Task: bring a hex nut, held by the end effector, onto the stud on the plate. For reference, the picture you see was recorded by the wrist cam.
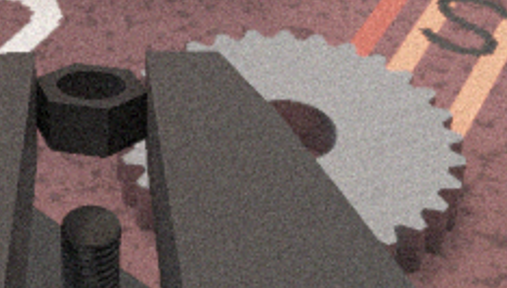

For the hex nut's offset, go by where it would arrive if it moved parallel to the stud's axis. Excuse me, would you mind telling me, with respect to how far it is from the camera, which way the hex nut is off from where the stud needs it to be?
Too far from the camera
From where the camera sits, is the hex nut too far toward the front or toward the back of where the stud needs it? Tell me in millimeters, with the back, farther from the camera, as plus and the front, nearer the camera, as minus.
+3.7 mm
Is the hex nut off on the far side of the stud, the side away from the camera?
Yes
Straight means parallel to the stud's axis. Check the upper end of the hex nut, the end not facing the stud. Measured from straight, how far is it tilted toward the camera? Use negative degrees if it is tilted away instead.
-14°
